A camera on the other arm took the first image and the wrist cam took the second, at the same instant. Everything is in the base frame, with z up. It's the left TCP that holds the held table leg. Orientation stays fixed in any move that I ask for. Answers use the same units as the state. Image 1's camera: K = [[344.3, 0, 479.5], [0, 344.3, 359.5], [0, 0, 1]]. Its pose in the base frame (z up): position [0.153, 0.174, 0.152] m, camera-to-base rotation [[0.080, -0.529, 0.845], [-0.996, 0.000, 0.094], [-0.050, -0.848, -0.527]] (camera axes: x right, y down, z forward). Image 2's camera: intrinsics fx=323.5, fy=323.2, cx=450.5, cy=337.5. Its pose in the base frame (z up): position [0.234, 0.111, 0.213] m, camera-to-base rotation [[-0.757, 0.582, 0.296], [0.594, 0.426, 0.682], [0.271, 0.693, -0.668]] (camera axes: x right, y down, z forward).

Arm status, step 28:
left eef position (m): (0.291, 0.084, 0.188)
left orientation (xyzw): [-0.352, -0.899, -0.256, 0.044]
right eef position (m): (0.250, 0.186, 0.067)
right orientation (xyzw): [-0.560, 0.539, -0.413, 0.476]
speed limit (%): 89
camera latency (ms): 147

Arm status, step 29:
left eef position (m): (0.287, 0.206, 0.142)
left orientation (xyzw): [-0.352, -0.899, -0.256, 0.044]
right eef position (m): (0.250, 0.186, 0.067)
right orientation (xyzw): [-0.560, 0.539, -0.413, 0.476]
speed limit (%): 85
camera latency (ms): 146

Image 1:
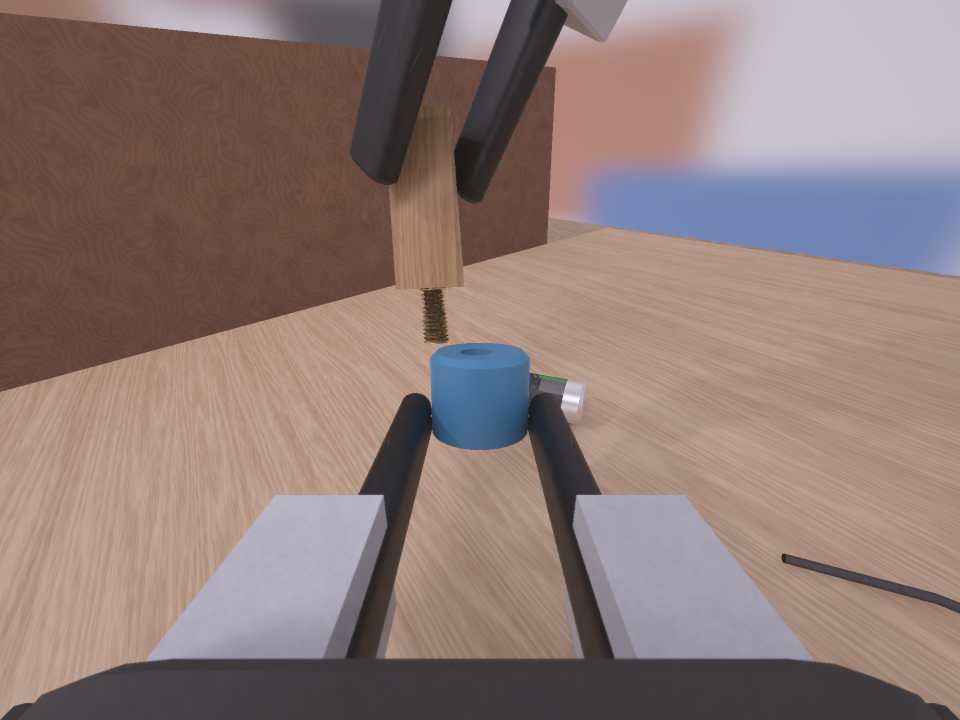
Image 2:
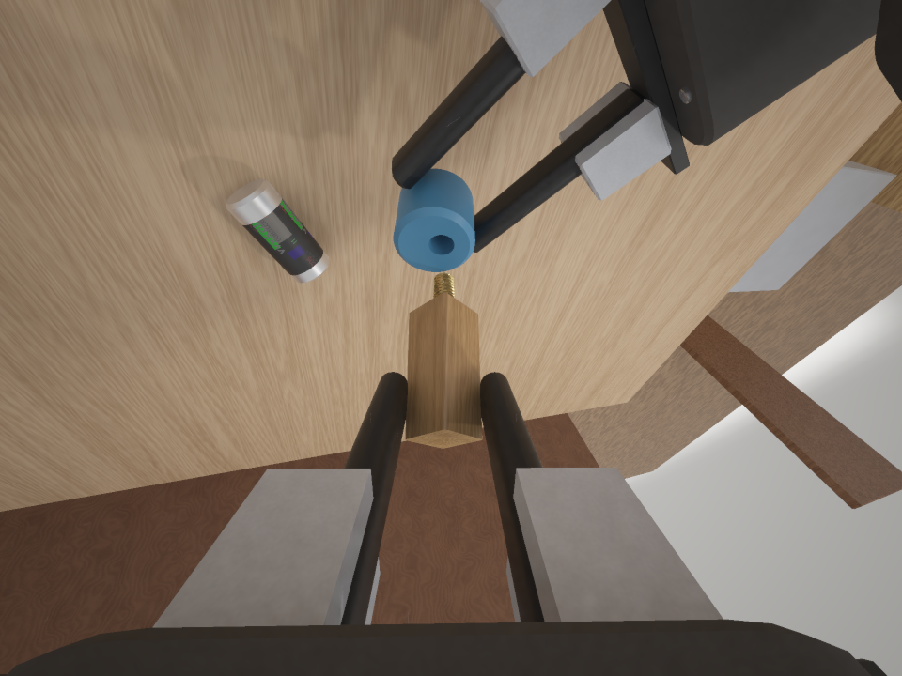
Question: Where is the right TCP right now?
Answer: (0.250, 0.186, 0.067)
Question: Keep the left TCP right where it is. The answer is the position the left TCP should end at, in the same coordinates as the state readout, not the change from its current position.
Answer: (0.287, 0.206, 0.142)
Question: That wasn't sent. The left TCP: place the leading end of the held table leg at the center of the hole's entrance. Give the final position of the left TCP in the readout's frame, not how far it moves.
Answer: (0.276, 0.190, 0.144)
